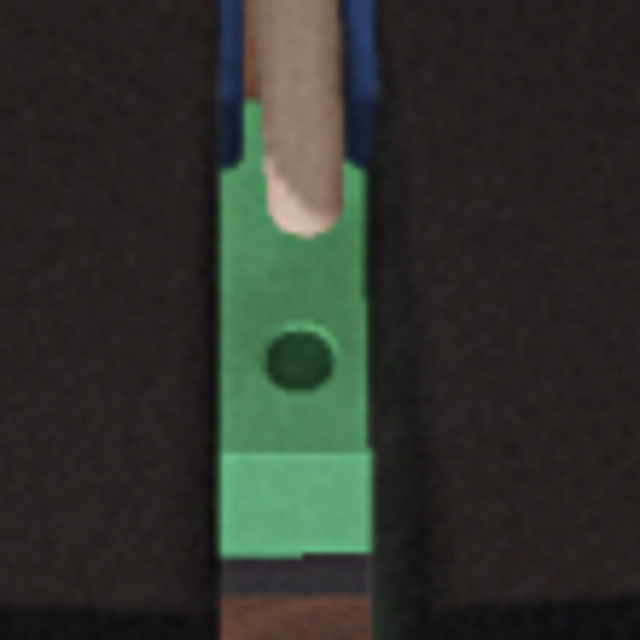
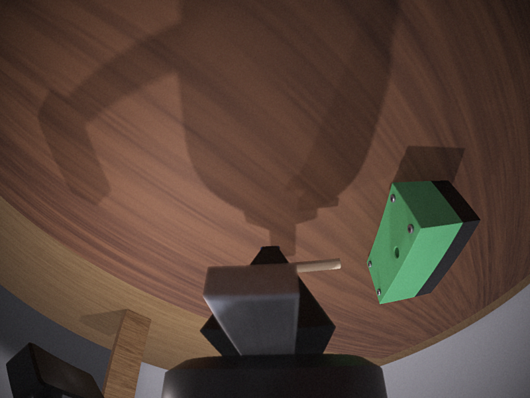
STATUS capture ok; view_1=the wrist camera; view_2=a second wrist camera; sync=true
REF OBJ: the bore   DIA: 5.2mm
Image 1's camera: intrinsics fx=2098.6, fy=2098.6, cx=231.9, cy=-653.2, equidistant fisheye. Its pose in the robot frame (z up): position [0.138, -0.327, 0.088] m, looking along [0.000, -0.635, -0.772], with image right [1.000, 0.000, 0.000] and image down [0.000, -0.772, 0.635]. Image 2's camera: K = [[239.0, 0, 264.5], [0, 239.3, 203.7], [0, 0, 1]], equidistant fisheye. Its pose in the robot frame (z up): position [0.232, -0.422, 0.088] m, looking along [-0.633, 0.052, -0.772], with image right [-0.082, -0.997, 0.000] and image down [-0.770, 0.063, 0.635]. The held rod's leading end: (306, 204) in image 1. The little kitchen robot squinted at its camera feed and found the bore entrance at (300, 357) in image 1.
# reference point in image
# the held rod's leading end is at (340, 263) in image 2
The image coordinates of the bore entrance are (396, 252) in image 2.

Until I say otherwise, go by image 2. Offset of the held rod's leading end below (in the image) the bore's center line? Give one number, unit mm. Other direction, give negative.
2
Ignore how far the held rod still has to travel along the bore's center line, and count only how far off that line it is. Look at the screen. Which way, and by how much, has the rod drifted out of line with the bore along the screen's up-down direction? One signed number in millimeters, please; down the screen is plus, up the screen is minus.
+2 mm
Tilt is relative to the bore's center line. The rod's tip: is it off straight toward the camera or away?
Toward, by 3°.
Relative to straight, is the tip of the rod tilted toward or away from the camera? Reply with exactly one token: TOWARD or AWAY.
TOWARD
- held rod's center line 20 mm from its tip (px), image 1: (297, 37)
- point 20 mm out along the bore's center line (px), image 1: (308, 246)
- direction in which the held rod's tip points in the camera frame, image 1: [0.05, 0.79, 0.61]
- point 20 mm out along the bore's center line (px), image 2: (359, 257)
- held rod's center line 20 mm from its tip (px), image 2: (297, 267)
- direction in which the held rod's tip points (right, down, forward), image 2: [0.99, -0.09, -0.11]
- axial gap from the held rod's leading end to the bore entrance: 30 mm
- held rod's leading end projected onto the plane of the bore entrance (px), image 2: (397, 255)
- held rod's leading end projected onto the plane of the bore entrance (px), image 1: (295, 378)
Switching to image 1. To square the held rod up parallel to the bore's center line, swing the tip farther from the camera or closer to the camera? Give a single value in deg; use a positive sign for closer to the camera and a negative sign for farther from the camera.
-1
